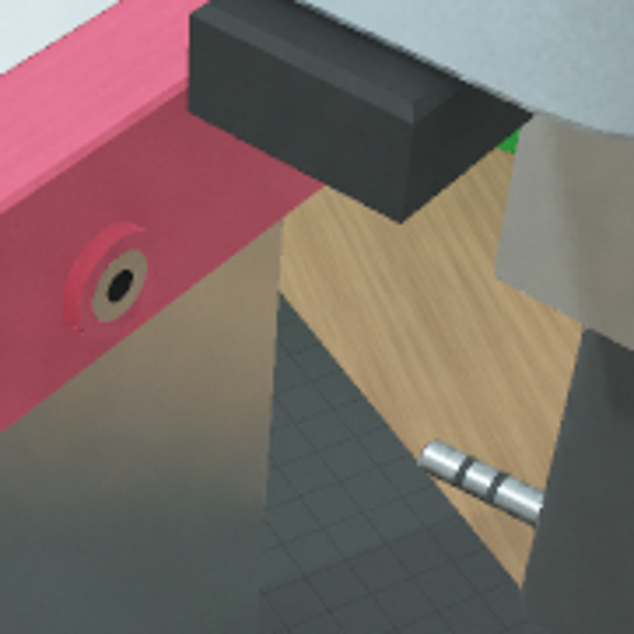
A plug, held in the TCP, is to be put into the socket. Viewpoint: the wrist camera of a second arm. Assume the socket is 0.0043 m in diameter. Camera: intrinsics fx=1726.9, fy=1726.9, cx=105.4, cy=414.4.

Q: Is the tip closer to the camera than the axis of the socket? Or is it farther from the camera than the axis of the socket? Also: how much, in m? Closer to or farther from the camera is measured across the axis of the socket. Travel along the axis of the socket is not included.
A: 0.0021 m closer
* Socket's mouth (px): [119, 285]
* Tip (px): [424, 452]
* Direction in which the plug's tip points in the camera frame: [-0.79, -0.43, 0.44]
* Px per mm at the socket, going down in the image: 8.9
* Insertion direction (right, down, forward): [-0.73, -0.48, 0.49]
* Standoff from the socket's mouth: 0.0417 m
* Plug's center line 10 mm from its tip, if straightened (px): [509, 503]
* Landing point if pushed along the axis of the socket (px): [119, 268]
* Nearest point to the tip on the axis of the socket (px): [422, 470]
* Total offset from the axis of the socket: 0.0026 m
